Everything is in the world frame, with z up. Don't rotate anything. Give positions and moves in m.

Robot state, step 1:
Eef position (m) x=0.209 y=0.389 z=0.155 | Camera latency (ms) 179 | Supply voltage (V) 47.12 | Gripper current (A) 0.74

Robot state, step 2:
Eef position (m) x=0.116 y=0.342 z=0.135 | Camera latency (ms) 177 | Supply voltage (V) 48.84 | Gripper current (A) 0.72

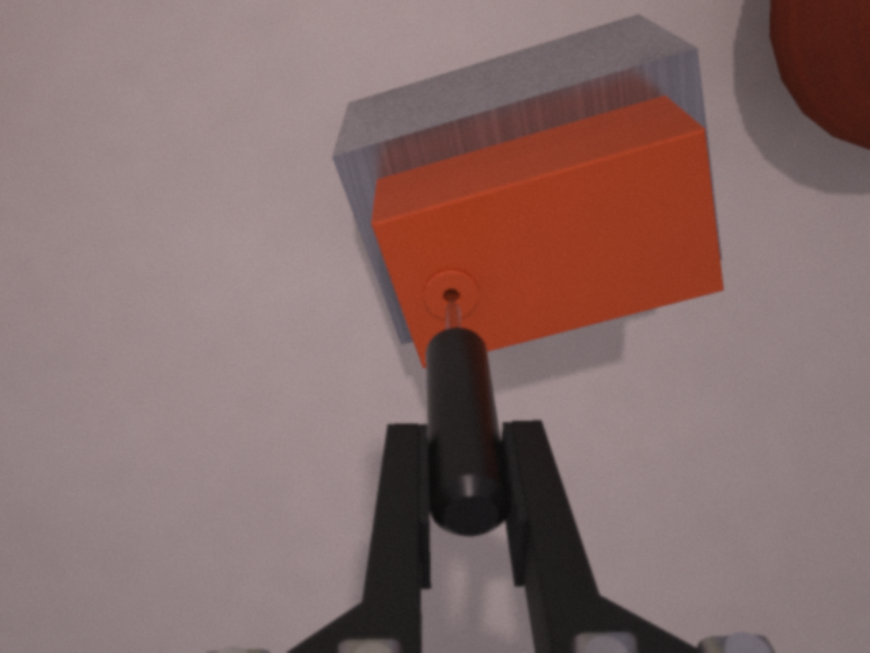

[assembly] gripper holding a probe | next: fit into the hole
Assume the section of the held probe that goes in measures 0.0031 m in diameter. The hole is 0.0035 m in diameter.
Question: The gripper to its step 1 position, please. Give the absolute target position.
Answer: x=0.209 y=0.389 z=0.155
